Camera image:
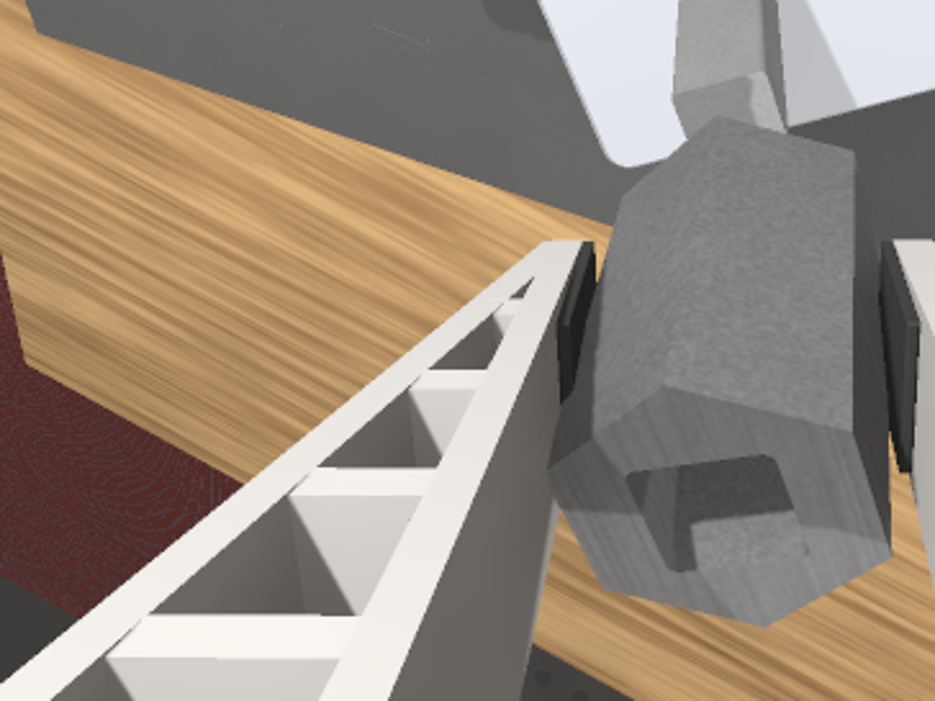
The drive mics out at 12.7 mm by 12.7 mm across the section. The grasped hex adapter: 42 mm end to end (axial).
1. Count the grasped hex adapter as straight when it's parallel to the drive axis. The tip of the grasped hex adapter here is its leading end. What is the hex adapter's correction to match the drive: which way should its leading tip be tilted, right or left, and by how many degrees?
Left, 5 degrees
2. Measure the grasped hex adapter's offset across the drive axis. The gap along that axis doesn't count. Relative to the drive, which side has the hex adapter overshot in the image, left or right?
Right
